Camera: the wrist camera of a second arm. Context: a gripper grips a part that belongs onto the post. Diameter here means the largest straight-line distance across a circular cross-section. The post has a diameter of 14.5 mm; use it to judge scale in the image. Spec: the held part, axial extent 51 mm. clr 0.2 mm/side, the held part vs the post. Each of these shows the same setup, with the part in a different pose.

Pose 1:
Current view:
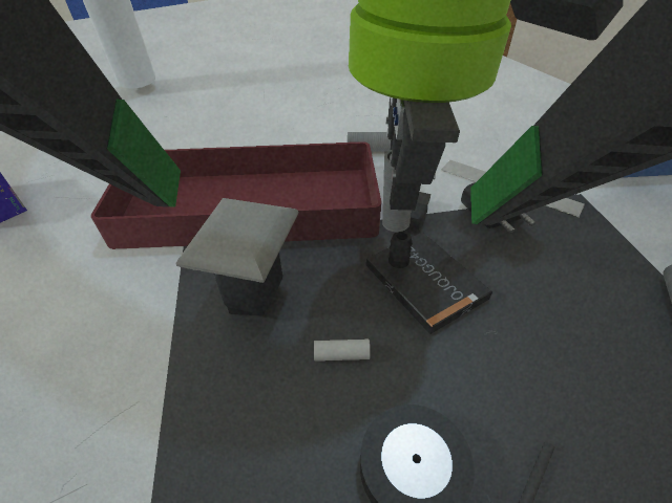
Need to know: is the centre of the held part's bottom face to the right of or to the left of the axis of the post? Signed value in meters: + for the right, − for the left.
-0.005
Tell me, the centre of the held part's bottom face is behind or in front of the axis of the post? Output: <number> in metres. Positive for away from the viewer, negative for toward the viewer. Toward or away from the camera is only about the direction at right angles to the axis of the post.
+0.012
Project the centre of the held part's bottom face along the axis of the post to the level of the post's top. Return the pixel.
[395, 223]

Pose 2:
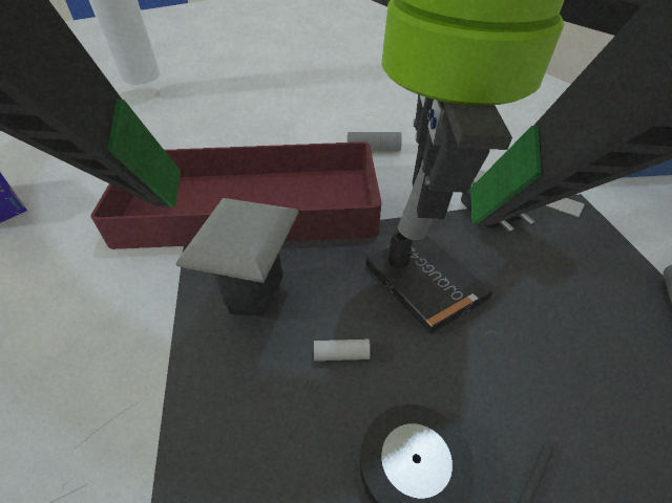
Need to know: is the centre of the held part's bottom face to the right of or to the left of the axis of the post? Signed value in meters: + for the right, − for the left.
+0.006
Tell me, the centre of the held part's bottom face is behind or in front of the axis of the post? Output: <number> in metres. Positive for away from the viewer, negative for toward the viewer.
-0.001
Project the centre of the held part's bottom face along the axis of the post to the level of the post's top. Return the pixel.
[410, 238]

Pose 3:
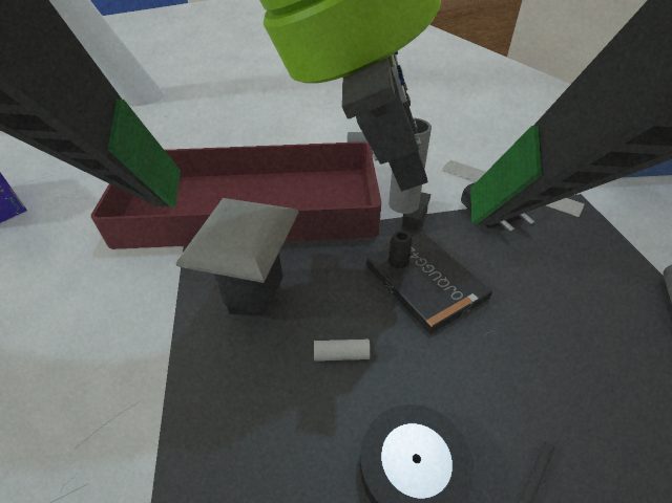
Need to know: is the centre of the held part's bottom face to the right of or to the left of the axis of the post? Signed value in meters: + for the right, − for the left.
-0.002
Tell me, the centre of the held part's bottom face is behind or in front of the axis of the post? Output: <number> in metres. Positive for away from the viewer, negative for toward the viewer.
0.000
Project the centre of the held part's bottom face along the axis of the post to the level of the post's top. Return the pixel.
[399, 235]
